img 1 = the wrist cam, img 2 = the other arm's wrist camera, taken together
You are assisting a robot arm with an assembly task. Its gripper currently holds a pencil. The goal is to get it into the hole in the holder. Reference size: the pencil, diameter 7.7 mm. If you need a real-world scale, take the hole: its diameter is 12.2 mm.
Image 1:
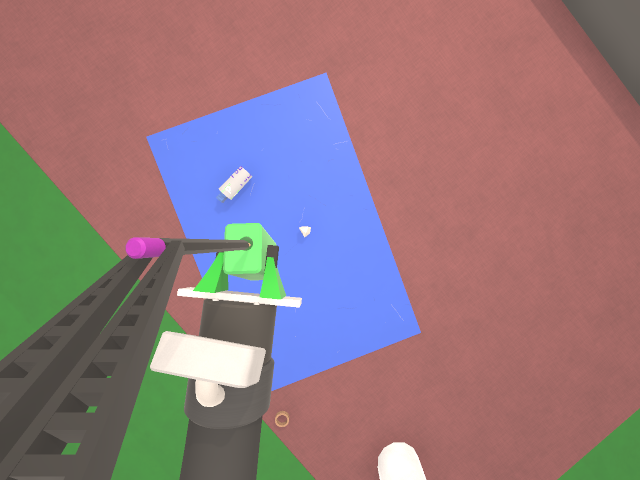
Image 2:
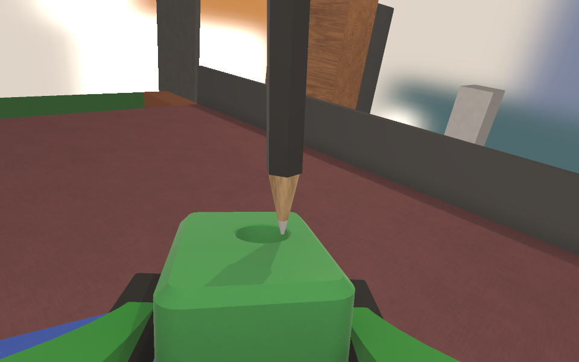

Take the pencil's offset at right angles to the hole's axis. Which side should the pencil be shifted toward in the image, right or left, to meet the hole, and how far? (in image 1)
Left, 4.3 mm
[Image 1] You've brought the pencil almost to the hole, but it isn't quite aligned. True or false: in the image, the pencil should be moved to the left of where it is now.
True
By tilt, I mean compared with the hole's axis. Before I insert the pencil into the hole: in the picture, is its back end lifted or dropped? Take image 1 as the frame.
Dropped
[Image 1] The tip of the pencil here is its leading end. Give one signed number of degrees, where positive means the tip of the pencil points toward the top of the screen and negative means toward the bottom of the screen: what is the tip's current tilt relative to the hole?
12
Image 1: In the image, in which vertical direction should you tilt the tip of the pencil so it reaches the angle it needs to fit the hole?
Down
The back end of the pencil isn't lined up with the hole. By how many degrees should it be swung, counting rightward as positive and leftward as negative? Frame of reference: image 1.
+3°
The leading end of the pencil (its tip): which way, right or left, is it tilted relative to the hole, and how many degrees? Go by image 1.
Right, 3°
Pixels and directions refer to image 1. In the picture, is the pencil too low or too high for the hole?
It's too low in the picture.
